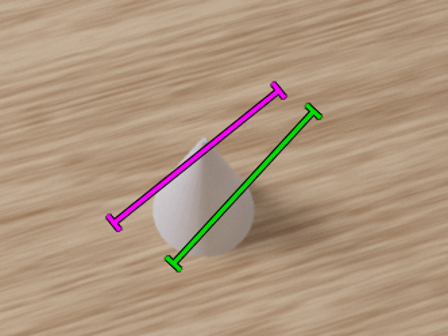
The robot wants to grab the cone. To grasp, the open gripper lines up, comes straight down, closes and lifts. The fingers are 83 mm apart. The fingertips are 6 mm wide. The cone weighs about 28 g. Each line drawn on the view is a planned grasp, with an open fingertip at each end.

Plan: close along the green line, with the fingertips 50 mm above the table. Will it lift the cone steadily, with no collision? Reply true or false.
false
